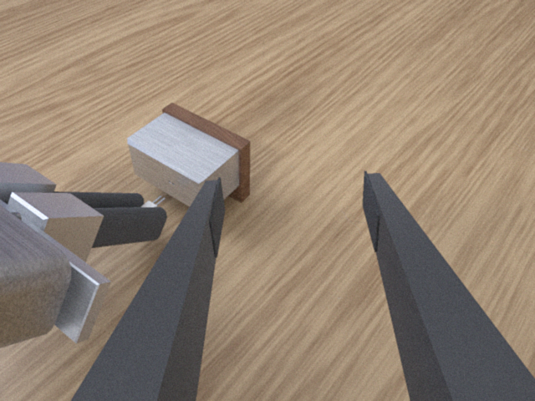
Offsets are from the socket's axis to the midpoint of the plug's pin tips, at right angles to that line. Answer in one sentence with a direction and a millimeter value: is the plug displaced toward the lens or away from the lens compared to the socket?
It is displaced 5.1 mm away from the lens.
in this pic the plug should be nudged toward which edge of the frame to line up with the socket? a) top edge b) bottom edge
a
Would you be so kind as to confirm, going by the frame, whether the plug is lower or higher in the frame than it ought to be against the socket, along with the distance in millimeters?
Lower, 3.2 mm
